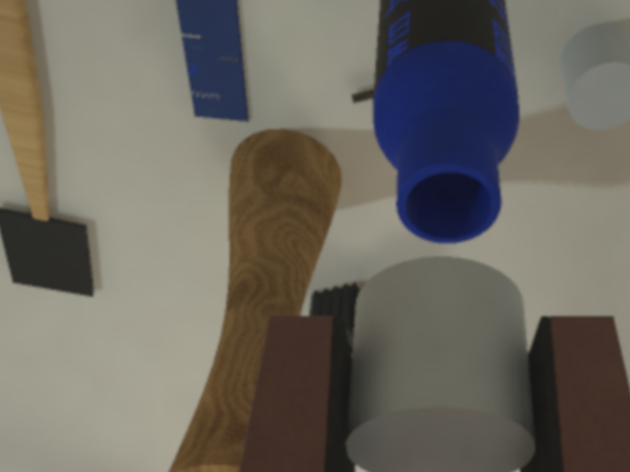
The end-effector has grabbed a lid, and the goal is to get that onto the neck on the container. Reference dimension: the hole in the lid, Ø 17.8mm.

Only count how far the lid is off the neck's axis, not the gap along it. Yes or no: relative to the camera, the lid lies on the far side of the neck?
No
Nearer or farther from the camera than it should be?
nearer
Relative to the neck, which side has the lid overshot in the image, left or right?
Left
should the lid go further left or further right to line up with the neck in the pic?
further right
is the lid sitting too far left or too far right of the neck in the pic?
too far left
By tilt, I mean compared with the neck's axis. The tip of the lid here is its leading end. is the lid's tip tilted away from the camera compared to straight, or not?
no
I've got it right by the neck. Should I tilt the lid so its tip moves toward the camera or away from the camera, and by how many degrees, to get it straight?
Tip away from the camera, 4°
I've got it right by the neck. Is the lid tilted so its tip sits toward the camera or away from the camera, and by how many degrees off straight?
Tip toward the camera, 4°
